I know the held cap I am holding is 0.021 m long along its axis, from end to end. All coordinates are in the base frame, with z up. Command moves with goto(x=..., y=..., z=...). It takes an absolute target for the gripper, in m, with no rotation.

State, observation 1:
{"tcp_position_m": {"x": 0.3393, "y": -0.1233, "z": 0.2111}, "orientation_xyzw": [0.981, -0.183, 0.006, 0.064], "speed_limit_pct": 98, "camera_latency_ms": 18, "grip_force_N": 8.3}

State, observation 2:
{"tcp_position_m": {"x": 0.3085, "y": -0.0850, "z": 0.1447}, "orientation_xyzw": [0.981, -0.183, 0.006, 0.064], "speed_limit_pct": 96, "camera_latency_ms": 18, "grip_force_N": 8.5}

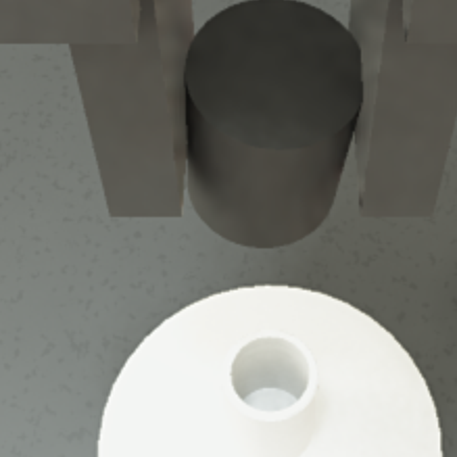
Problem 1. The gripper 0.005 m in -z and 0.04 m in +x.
goto(x=0.3485, y=-0.0850, z=0.1397)
